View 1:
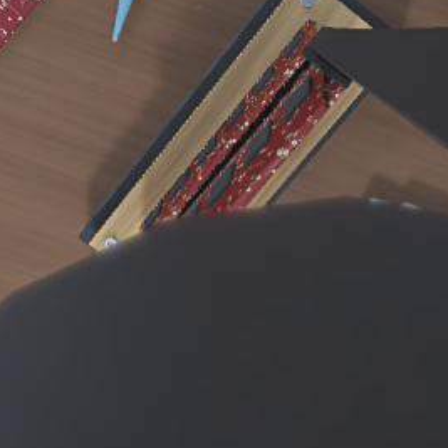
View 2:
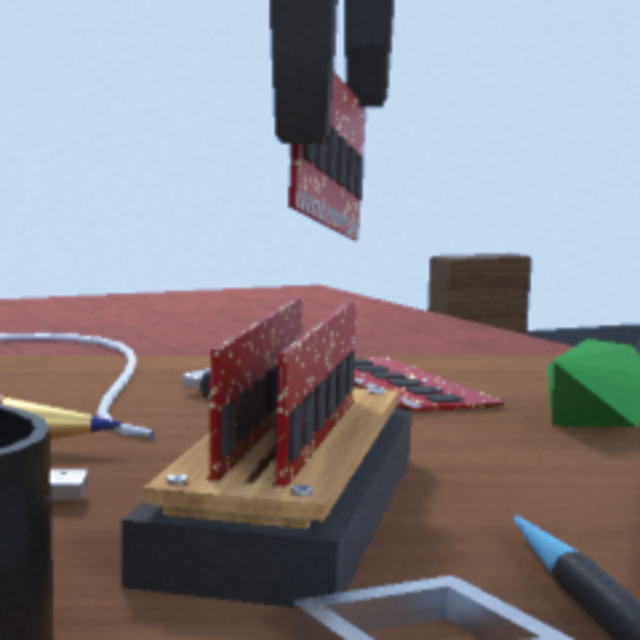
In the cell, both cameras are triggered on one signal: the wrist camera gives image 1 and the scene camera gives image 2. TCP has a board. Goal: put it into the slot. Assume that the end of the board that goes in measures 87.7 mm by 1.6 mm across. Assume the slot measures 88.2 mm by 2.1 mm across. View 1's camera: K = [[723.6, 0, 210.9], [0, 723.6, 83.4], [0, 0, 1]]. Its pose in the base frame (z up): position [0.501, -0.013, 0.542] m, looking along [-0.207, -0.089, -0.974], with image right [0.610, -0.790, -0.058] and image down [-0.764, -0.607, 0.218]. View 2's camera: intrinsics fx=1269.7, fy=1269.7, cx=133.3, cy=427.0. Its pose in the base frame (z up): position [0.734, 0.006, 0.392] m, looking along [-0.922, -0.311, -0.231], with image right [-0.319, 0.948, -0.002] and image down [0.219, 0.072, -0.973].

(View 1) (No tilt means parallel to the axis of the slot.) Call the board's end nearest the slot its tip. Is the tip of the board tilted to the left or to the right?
The tip is tilted to the right.
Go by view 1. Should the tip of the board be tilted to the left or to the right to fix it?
The tip should be tilted to the left.
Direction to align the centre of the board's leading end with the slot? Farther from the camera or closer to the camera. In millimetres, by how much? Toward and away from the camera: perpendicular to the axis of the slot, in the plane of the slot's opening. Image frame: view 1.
farther, 4.2 mm
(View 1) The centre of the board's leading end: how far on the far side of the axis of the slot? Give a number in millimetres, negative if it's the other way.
-4.2
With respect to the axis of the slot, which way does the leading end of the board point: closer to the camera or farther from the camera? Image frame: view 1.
closer
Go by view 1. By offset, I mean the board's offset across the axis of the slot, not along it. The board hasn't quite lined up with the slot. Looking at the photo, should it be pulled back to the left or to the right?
It should be pulled back to the right.
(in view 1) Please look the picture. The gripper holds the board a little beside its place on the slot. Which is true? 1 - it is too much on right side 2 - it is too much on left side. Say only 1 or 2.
2
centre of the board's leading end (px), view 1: [215, 182]
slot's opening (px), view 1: [241, 143]
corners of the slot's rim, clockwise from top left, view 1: [324, 37], [329, 42], [164, 240], [159, 236]
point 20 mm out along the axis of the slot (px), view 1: [240, 163]
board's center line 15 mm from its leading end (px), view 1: [205, 212]
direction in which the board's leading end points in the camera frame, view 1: [0.15, -0.33, 0.93]
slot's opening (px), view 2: [289, 434]
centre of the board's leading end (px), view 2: [328, 226]
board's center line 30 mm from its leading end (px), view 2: [336, 91]
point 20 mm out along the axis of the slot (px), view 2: [292, 351]
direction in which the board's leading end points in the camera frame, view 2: [-0.05, 1.00, 0.09]
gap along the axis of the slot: 49.1 mm
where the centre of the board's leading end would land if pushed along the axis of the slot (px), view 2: [321, 437]
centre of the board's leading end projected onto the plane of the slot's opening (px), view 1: [223, 128]
